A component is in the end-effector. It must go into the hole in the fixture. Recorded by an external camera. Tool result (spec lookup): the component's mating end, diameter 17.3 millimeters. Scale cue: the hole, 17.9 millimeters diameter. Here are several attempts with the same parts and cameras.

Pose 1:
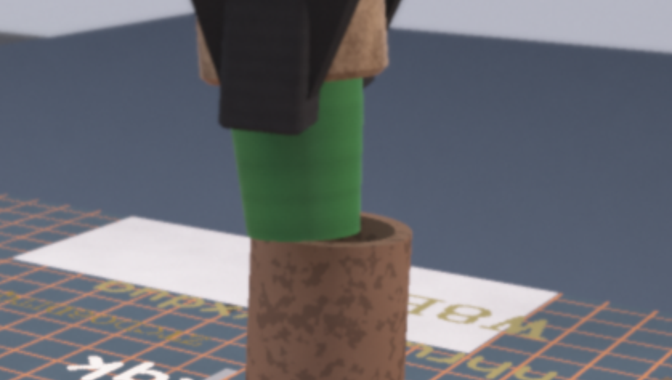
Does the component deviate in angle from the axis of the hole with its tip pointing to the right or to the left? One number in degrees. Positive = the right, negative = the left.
+6

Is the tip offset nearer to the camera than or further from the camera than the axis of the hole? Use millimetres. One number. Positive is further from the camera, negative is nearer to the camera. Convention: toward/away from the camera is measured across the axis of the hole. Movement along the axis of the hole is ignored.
-16

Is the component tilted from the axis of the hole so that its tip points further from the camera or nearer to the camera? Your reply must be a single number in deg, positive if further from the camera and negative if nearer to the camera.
-5
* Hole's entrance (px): [330, 226]
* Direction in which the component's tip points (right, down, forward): [0.07, 1.00, 0.06]

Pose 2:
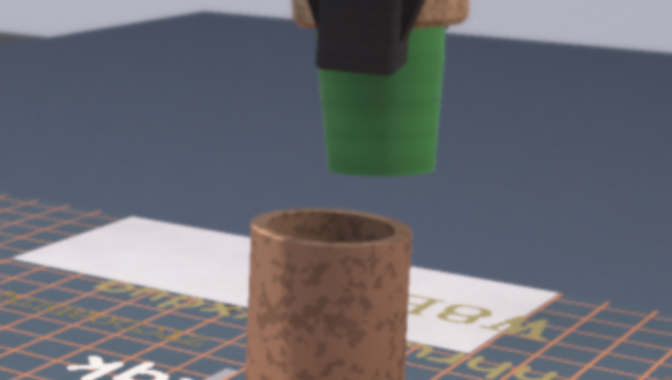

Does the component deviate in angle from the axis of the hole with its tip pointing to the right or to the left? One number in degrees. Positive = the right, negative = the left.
+3

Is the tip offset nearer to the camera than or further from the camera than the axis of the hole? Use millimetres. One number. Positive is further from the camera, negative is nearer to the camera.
+3

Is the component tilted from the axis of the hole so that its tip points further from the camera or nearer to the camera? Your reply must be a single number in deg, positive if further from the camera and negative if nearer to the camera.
-3
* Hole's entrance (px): [330, 226]
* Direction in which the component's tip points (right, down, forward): [0.03, 0.99, 0.10]

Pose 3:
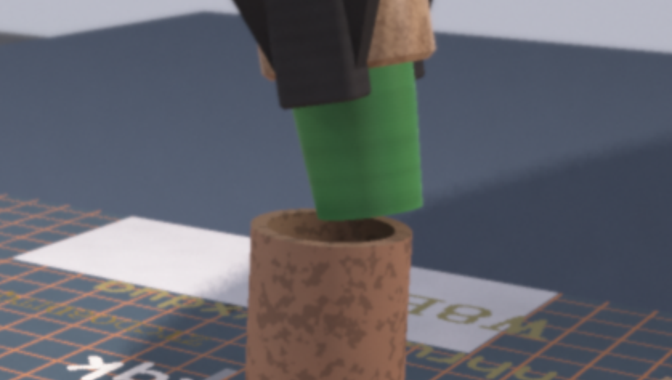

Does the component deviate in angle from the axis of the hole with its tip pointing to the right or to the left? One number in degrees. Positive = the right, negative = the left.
+11

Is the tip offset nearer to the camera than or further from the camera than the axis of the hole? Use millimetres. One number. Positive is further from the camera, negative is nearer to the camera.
+2

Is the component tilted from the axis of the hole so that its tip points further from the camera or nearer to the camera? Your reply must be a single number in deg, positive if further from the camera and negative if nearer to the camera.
-7
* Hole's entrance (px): [330, 226]
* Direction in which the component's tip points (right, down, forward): [0.15, 0.99, 0.01]

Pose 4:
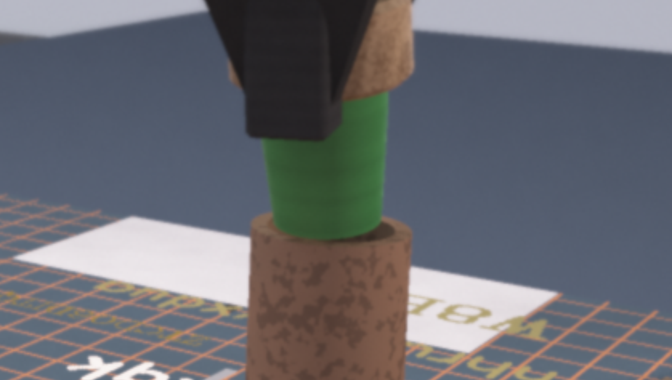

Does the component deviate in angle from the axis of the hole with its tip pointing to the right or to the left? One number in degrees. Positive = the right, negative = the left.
+5

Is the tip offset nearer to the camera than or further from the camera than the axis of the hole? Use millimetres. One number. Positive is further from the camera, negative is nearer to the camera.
-5

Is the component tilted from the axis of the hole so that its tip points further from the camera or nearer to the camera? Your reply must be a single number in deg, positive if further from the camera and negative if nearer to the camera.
+9
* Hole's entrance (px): [330, 226]
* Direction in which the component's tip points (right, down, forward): [0.10, 0.95, 0.29]

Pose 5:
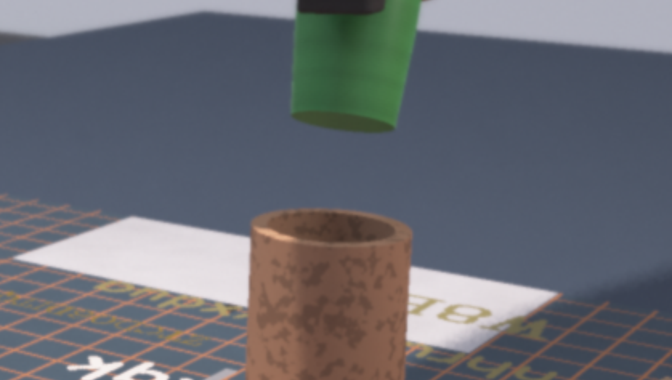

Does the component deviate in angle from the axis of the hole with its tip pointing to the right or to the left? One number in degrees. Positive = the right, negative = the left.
-5

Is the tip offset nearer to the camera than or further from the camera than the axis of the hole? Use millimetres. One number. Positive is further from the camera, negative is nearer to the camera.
+5

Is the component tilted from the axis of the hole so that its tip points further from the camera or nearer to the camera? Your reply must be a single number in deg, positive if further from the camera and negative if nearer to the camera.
-20
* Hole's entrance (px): [330, 226]
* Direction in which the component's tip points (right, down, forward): [-0.16, 0.97, -0.16]

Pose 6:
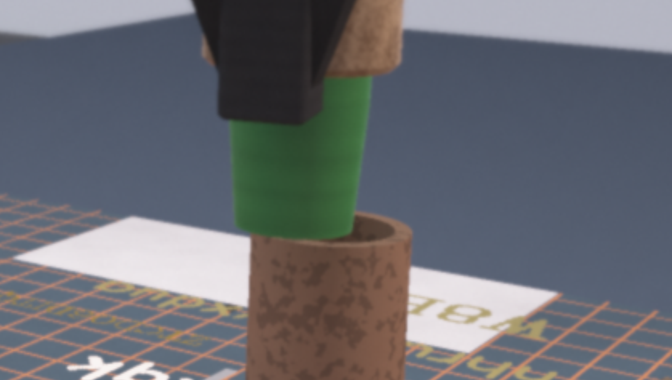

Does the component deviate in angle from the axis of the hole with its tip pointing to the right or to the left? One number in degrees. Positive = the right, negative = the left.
0

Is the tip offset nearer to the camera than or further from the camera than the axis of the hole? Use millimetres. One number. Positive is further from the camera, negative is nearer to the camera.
-25

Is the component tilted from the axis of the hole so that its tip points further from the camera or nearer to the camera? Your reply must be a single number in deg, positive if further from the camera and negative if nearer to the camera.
-1
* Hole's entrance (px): [330, 226]
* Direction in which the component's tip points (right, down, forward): [-0.02, 0.99, 0.14]

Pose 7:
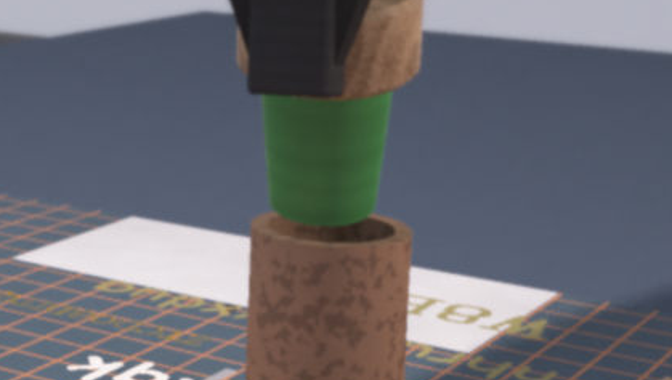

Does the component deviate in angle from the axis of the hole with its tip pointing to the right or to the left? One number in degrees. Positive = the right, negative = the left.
0

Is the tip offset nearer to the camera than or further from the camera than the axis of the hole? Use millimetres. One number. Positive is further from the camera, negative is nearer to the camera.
-1

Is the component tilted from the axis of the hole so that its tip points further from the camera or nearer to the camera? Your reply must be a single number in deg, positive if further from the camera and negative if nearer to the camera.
+14
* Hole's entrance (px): [330, 226]
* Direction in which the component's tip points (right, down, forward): [0.04, 0.92, 0.39]
